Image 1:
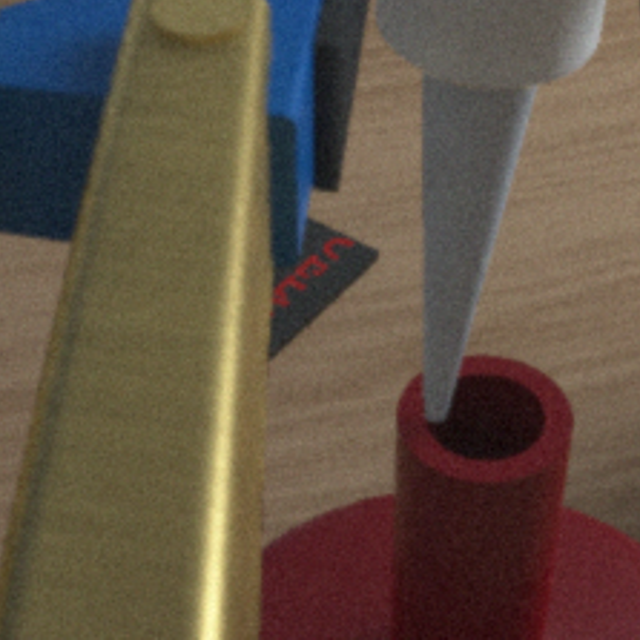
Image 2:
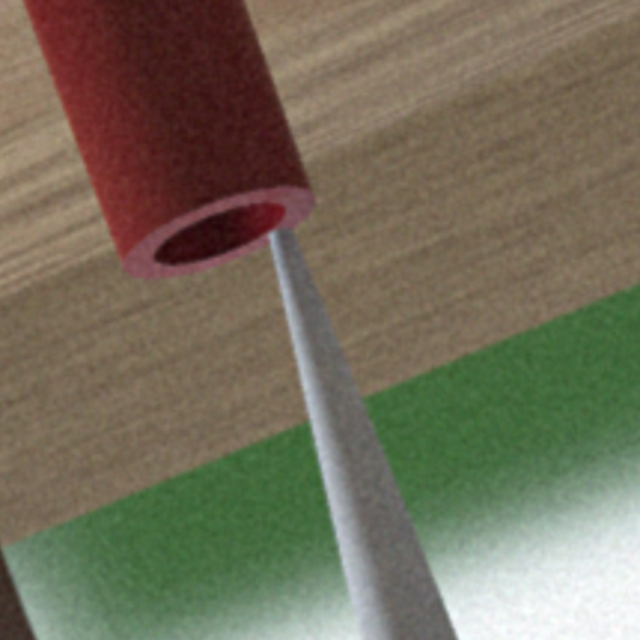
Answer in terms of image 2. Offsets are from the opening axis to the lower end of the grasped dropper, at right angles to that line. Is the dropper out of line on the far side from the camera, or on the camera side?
On the far side from the camera, 0.9 mm.

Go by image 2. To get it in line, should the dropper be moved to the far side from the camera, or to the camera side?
To the camera side, 0.9 mm.

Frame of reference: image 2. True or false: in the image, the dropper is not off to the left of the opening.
True

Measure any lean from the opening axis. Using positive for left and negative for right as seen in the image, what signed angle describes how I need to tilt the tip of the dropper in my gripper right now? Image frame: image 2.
2.7°

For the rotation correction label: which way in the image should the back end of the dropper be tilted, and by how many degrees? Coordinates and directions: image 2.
Right, 2.7°
